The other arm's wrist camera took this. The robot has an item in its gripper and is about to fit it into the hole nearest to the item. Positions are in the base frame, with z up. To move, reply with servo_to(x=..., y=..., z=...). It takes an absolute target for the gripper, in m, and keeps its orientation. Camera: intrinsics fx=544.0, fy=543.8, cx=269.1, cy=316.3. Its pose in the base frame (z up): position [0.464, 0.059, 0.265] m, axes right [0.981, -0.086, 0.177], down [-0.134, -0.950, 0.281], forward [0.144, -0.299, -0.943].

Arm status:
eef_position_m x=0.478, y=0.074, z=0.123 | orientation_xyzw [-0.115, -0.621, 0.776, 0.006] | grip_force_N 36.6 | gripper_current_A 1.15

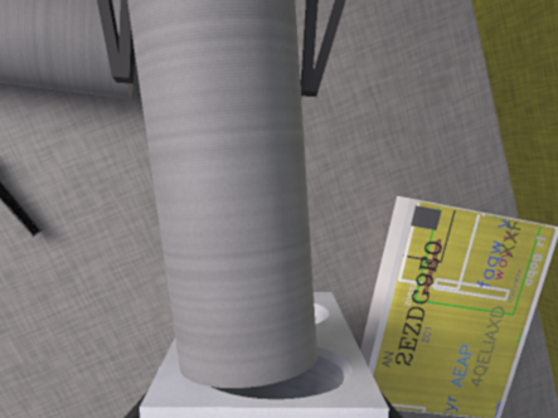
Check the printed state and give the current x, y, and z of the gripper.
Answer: x=0.478, y=0.074, z=0.123
